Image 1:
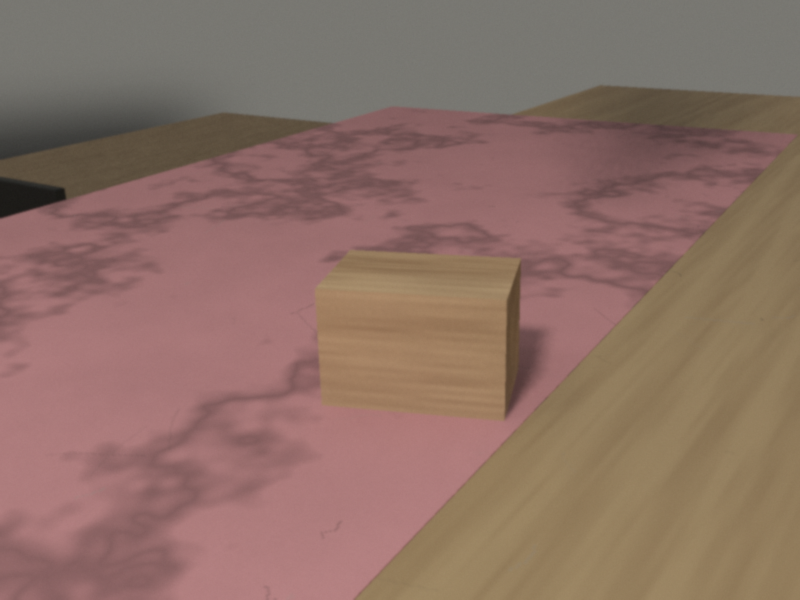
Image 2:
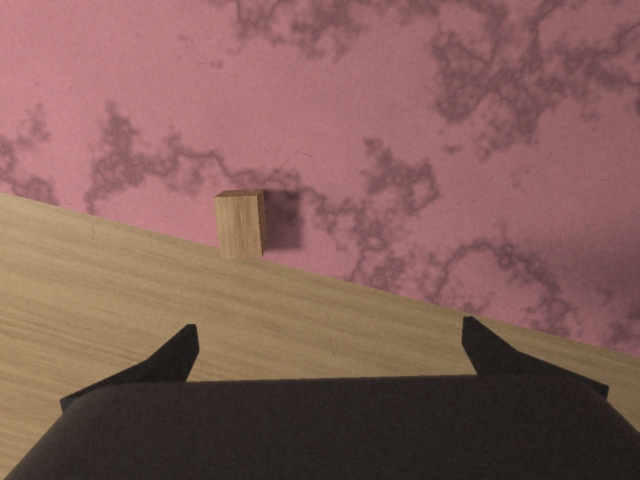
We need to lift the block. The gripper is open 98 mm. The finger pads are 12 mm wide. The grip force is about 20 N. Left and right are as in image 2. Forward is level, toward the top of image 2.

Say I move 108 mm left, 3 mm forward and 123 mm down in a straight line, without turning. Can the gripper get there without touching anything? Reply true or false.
true
